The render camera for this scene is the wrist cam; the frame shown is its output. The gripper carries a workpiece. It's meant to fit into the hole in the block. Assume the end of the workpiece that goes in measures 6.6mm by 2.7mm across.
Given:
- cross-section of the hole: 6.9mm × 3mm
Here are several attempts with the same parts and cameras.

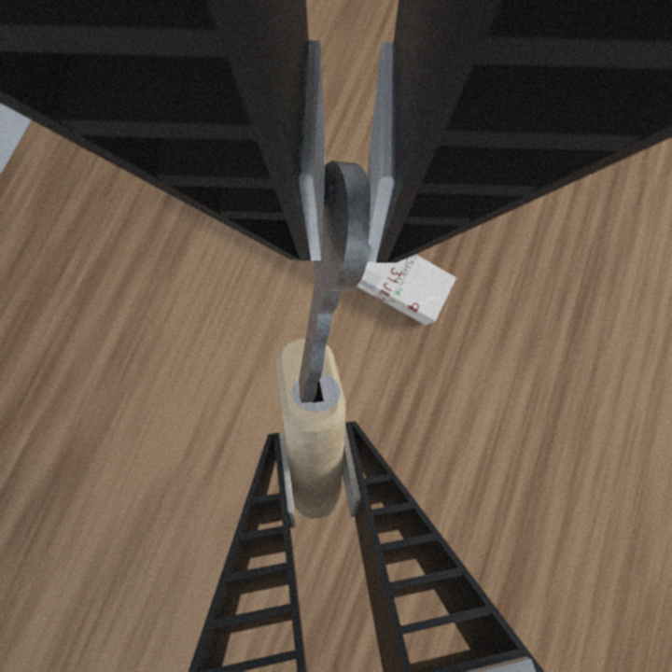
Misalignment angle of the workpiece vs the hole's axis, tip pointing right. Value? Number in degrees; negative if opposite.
-9
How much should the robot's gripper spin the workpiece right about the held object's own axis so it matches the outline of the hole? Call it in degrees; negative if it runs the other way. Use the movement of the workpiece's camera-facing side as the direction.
-4
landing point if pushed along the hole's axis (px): (307, 431)
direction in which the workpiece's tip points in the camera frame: [-0.17, 0.77, 0.61]

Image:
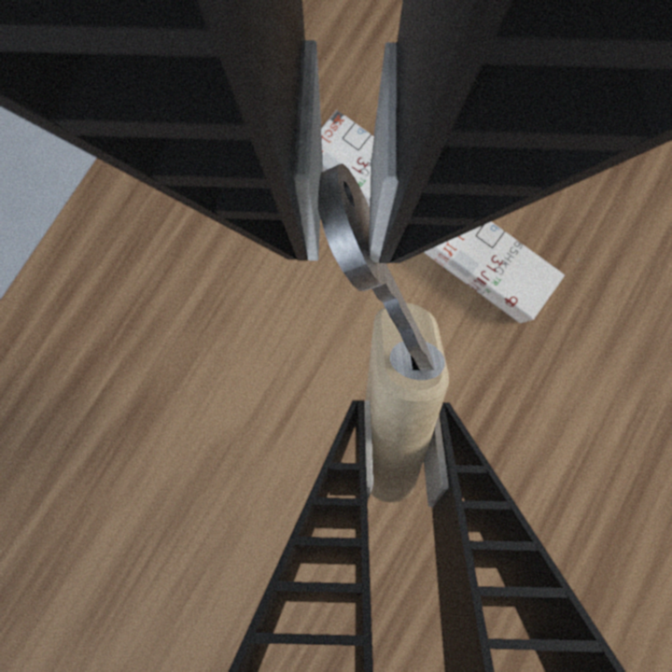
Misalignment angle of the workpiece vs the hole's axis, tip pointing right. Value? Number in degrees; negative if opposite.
25
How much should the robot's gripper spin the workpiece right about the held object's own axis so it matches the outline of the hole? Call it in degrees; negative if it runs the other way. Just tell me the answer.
1
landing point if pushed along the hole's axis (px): (427, 370)
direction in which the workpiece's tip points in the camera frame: [0.44, 0.61, 0.66]

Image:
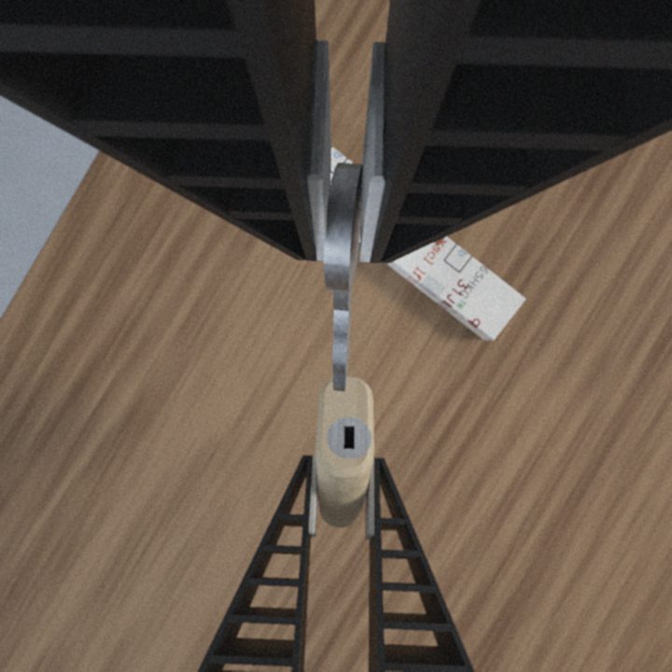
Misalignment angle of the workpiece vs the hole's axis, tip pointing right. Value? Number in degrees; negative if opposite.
0
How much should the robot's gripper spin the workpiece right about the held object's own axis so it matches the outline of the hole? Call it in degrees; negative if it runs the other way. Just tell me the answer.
6
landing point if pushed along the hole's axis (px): (337, 440)
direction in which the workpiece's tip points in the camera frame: [-0.02, 0.72, 0.69]

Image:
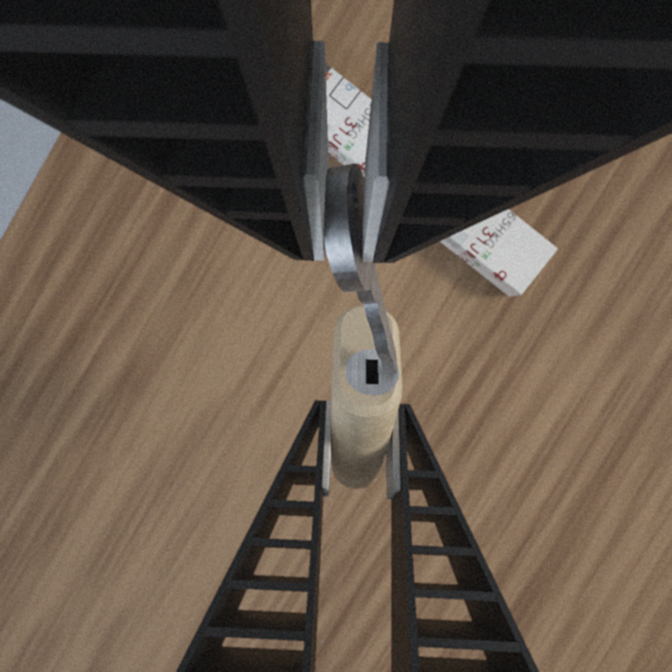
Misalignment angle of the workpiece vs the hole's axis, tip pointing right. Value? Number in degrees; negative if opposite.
16
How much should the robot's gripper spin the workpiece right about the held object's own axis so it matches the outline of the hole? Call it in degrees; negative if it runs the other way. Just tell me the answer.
5
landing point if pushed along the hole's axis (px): (391, 372)
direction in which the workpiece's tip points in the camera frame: [0.26, 0.63, 0.73]

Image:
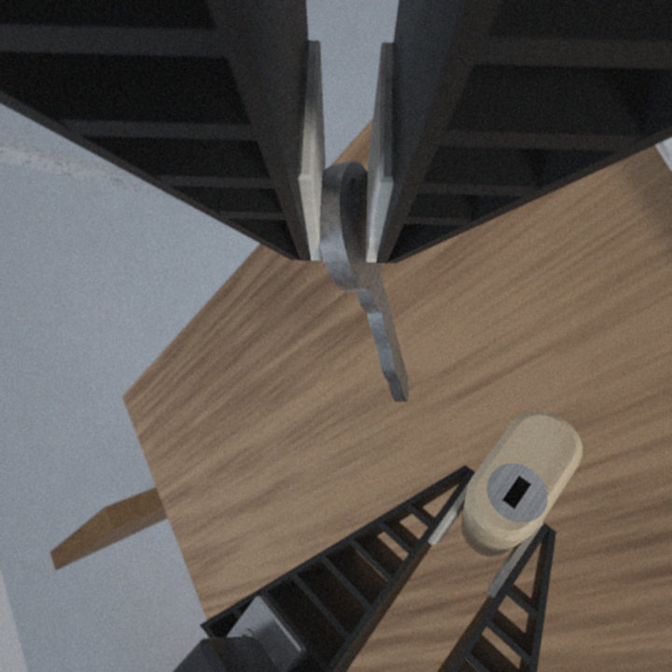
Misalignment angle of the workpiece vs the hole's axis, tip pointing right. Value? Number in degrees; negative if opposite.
9
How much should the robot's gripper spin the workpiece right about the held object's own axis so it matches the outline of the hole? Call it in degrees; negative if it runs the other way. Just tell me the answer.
-30
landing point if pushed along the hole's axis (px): (408, 427)
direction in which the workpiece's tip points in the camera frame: [0.28, 0.76, 0.58]

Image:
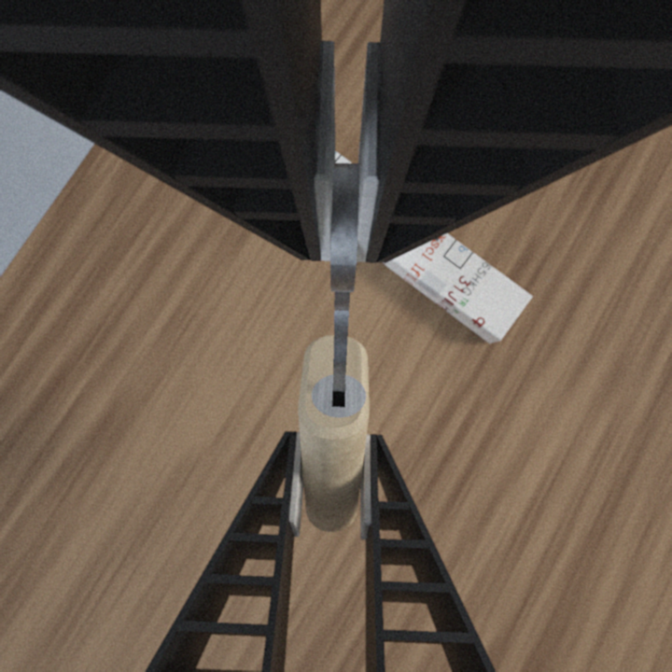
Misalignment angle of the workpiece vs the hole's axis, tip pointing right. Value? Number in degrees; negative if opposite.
0
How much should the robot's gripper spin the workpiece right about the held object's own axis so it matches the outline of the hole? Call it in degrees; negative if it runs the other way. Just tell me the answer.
0
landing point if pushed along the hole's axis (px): (338, 395)
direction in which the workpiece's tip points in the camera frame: [-0.02, 0.72, 0.69]

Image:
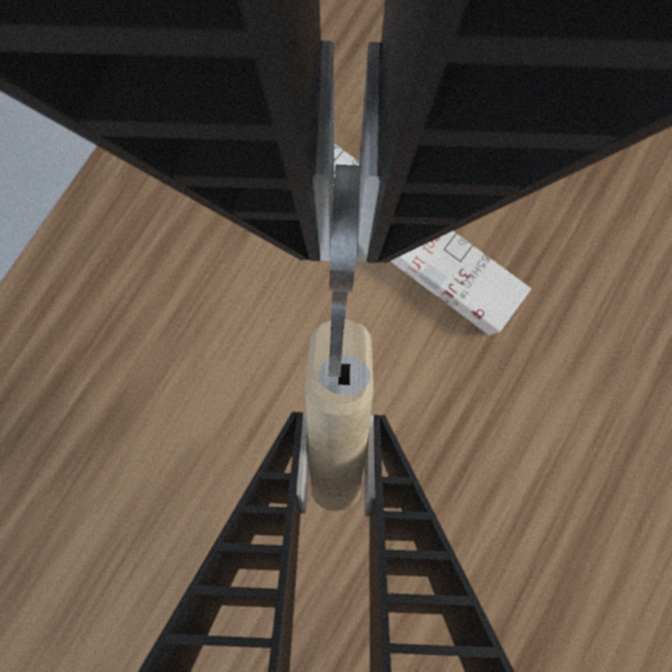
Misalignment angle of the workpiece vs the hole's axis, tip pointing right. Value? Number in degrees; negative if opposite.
-2
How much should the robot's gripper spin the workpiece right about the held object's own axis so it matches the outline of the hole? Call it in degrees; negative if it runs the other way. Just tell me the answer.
0
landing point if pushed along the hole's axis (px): (334, 380)
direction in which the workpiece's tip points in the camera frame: [-0.04, 0.64, 0.76]

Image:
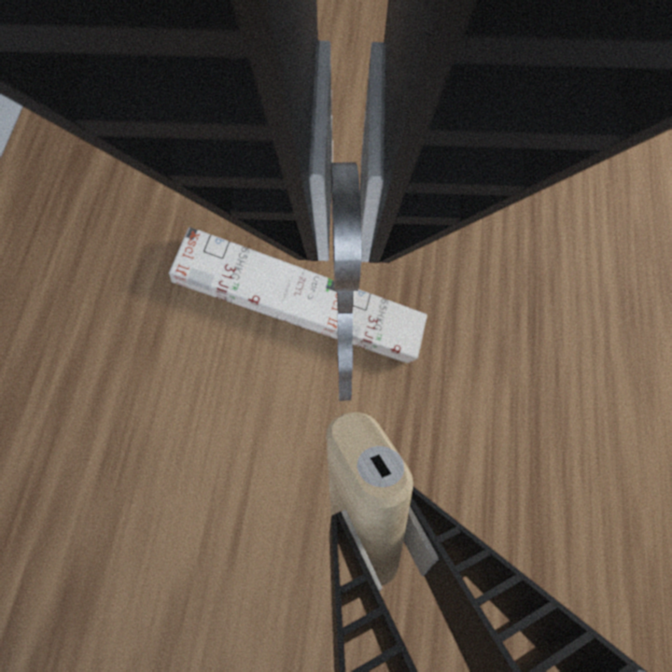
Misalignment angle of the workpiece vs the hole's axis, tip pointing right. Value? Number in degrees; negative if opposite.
0
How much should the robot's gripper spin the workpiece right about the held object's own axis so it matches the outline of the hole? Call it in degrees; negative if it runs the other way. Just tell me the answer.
23
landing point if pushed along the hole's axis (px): (346, 472)
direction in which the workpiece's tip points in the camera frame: [0.01, 0.77, 0.64]
